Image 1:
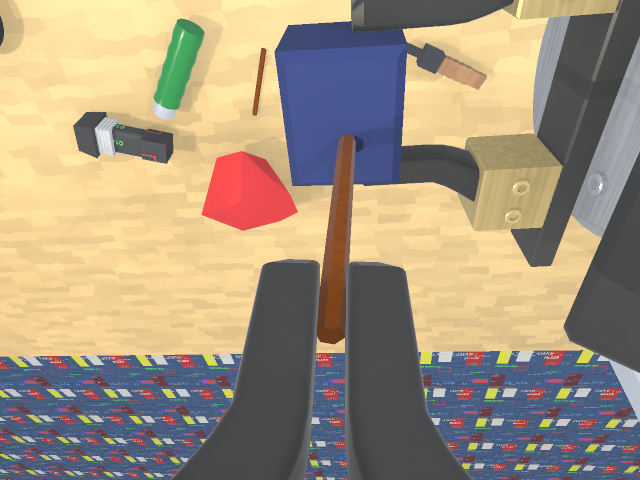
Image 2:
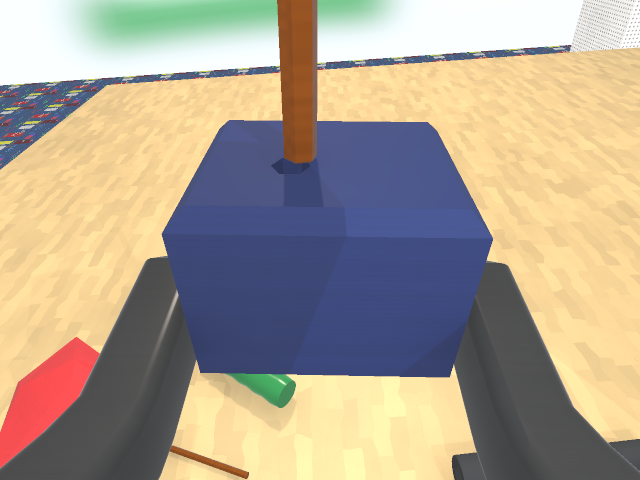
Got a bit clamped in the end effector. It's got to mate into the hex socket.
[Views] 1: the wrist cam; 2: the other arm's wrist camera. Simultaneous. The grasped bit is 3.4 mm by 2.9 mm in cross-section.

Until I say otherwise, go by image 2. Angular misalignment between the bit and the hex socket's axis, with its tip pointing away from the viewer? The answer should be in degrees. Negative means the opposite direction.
-1
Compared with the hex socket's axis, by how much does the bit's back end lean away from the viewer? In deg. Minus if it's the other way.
+1
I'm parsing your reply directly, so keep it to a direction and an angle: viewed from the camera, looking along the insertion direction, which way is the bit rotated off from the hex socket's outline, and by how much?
counterclockwise 17°
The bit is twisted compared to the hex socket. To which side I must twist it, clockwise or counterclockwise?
Clockwise
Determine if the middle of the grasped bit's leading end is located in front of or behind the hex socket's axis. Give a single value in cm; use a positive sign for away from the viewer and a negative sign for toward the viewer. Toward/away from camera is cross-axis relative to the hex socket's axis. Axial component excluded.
+0.1
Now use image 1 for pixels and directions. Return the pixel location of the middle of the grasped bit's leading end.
x=347, y=141
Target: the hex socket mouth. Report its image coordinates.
x=354, y=144
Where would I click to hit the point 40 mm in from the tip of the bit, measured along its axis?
x=333, y=294
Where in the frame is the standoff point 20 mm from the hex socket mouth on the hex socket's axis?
x=353, y=204
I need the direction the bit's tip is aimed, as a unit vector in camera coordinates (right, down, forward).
[0.09, -0.64, 0.77]
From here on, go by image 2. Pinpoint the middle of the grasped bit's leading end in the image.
x=300, y=157
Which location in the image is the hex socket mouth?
x=290, y=165
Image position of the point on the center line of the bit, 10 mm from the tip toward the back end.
x=298, y=50
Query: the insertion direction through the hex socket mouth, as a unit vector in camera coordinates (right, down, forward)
[0.00, 0.80, 0.60]
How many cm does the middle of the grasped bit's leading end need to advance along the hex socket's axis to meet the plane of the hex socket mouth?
0.0 cm
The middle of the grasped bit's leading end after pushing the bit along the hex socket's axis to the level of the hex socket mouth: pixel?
x=300, y=159
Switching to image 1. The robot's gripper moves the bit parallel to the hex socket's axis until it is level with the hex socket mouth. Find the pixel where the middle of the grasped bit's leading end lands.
x=347, y=140
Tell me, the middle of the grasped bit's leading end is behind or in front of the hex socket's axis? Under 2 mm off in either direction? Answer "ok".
ok
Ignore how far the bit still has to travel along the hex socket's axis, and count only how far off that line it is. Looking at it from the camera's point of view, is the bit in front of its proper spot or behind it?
front
